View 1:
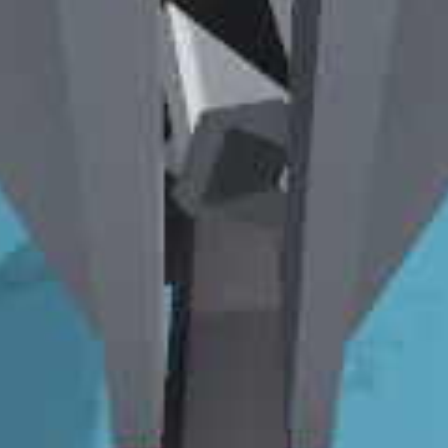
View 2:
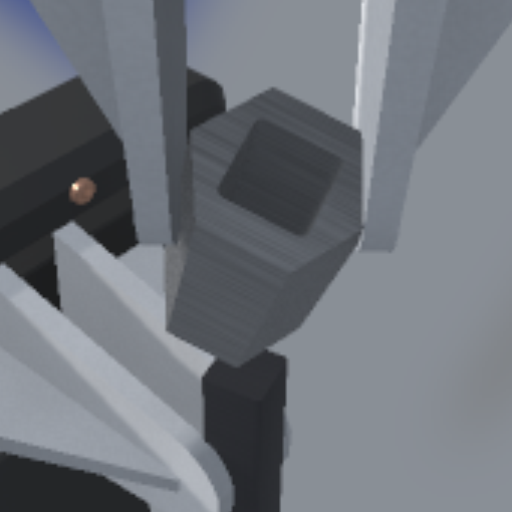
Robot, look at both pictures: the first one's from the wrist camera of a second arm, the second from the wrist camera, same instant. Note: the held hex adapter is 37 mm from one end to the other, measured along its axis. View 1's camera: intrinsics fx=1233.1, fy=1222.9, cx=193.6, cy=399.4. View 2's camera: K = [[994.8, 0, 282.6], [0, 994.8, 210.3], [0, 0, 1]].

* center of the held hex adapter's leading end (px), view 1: (253, 182)
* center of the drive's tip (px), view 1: (226, 262)
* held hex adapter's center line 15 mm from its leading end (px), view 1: (285, 175)
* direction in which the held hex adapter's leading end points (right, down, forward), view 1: [-0.31, 0.22, -0.93]
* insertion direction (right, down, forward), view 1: [-0.03, 0.63, -0.77]
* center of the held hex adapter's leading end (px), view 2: (231, 293)
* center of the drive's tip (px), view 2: (245, 368)
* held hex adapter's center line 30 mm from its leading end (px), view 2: (269, 203)
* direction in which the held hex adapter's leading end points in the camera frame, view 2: [-0.18, 0.39, 0.90]
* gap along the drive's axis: 16.4 mm
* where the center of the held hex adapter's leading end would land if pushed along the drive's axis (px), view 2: (231, 379)
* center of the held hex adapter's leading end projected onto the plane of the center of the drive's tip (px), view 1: (254, 261)
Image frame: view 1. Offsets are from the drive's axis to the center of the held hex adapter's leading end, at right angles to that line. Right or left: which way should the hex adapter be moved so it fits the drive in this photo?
left
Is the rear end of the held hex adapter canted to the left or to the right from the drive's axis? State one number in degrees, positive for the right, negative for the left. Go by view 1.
16
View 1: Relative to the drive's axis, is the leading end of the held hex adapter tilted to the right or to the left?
left
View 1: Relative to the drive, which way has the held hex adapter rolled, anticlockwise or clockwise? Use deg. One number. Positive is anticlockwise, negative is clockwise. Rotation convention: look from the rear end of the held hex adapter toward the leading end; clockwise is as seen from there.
4
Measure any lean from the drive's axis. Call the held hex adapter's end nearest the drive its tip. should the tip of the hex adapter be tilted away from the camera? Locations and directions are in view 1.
yes
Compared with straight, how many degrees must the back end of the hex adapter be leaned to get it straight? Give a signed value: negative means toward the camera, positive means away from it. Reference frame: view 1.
-26°
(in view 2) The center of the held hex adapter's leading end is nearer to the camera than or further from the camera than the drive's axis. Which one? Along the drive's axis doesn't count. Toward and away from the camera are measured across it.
nearer
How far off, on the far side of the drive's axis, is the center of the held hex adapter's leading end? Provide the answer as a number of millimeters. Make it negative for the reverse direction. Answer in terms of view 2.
-2.1
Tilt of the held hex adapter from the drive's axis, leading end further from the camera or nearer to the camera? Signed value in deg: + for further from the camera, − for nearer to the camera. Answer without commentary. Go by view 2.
29
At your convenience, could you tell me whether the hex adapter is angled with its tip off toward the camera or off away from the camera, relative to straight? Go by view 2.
Away
